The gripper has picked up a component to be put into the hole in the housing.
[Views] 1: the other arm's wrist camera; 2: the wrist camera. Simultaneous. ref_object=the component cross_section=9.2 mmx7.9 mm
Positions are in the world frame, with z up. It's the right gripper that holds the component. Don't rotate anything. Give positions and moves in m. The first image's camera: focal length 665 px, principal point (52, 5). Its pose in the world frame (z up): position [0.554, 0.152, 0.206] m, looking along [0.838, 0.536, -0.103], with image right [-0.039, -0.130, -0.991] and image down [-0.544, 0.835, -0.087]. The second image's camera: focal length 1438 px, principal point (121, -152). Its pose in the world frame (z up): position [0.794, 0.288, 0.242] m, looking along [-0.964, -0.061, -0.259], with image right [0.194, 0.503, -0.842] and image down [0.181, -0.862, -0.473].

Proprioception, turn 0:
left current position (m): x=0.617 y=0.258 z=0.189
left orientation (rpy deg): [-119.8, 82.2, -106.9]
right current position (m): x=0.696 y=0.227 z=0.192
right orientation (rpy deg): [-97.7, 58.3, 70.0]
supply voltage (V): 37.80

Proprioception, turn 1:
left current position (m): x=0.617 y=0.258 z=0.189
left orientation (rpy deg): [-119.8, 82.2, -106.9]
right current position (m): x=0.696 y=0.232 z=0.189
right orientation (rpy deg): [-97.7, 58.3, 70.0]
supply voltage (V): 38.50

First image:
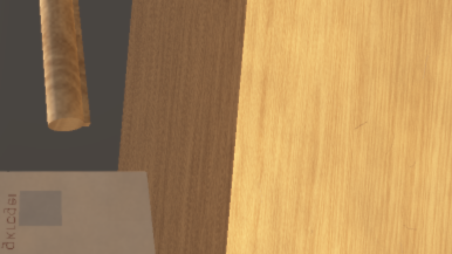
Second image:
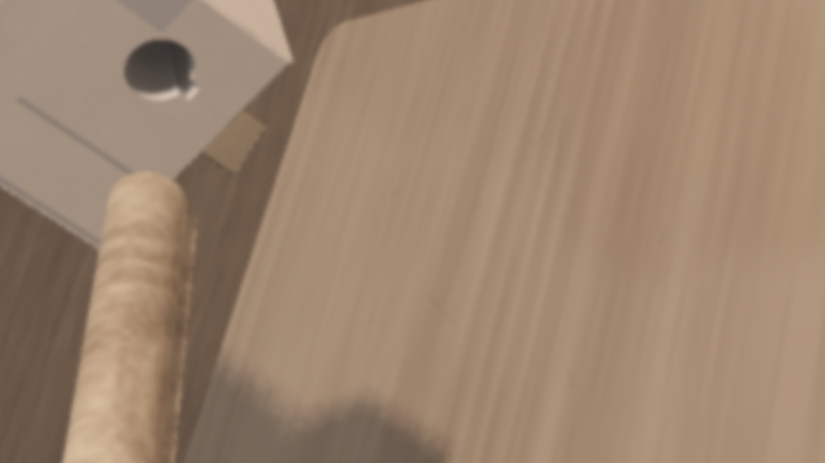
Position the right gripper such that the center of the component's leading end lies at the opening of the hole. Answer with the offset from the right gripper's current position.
x=-0.021 y=0.008 z=-0.002

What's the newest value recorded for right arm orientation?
[-97.7, 58.3, 70.0]
